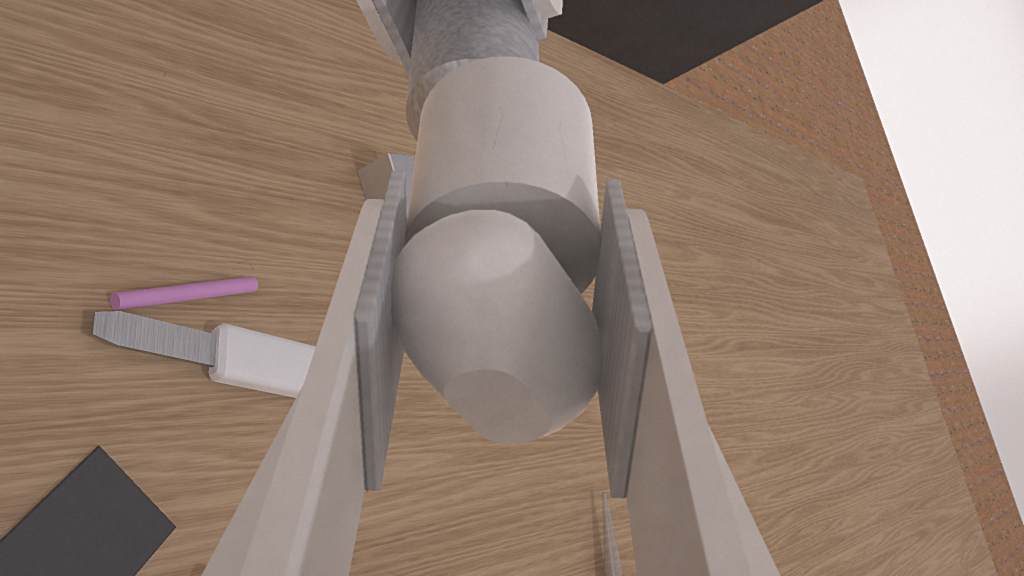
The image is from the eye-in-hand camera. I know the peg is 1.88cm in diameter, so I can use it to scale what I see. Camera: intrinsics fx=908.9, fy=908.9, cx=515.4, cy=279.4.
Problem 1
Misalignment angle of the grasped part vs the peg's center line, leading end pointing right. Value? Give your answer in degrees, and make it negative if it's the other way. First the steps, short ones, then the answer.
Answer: Leading end at (506, 128)
30 mm back along its center line: (501, 292)
If it were straight, that would be at (508, 297)
The difference has a component of 6.5 px left
At about 8.73 px/mm, that's 6.5 / 8.73 = 0.7 mm
Its back end leans asin(0.7 / 30) = 1° that way, so its leading end points right
Answer: 1

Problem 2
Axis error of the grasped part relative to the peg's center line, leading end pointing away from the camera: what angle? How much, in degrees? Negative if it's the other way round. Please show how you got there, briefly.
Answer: Leading end at (506, 128)
30 mm back along its center line: (501, 292)
If it were straight, that would be at (508, 297)
The difference has a component of 4.7 px closer to the camera
At about 5.61 px/mm, that's 4.7 / 5.61 = 0.8 mm
Its back end leans asin(0.8 / 30) = 2° that way, so its leading end points farther from the camera
Answer: 2

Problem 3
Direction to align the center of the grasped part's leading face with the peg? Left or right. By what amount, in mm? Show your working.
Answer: Leading end at (506, 128), peg at (473, 125)
Gap along the axis ≈ 0.6 mm
Pushed straight on, it lands at (506, 125)
Its miss has a component of 32.3 px right
Scale that way ≈ 7.31 px/mm
Offset = 32.3 / 7.31 = 4.4 mm
Answer: 4.4 mm left
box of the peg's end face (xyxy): [419, 81, 527, 165]
